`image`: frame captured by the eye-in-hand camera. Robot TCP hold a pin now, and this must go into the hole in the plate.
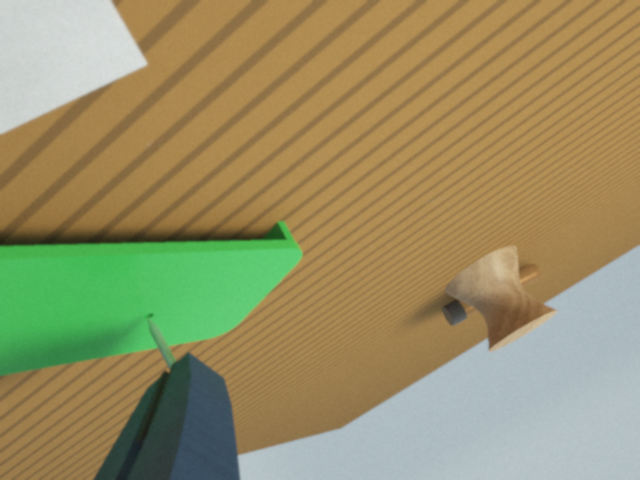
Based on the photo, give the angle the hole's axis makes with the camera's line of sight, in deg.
66

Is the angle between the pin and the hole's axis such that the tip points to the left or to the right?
left

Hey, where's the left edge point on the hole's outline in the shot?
[143, 318]

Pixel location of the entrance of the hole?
[148, 316]

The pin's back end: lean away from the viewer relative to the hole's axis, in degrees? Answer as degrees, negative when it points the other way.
3

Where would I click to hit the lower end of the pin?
[147, 317]

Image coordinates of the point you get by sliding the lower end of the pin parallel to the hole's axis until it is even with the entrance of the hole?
[146, 313]

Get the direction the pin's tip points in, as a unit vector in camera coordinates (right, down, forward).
[-0.54, -0.78, 0.32]

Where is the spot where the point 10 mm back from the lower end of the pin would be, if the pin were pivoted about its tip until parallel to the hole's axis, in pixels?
[159, 349]

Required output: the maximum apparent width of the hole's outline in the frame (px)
11

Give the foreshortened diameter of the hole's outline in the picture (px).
4

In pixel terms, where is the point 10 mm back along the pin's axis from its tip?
[163, 347]

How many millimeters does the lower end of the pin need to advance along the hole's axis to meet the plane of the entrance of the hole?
1.4 mm

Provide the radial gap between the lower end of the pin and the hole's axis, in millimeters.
2.3
